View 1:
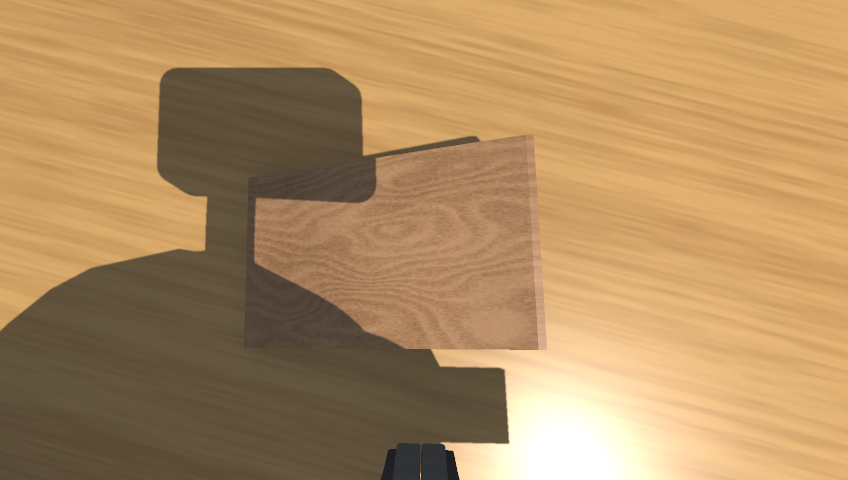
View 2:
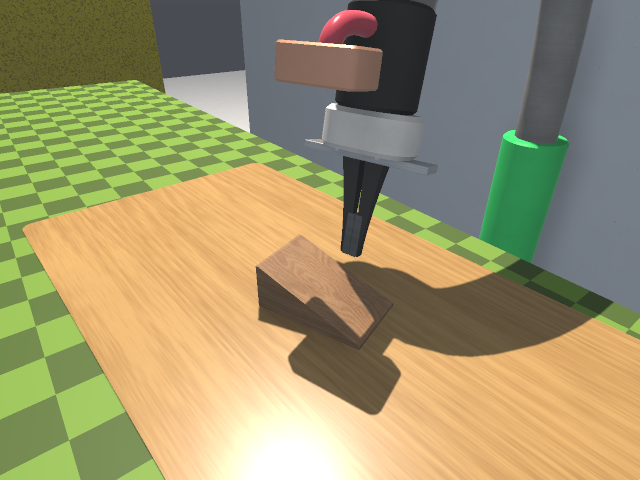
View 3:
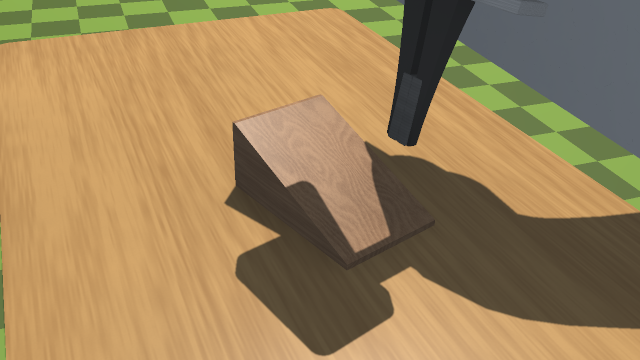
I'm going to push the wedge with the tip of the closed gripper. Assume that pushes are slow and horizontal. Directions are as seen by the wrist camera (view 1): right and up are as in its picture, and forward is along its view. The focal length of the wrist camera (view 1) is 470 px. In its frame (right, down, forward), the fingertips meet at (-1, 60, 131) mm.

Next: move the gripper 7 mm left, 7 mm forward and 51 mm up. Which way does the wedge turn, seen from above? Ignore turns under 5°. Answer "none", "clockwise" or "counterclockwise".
clockwise
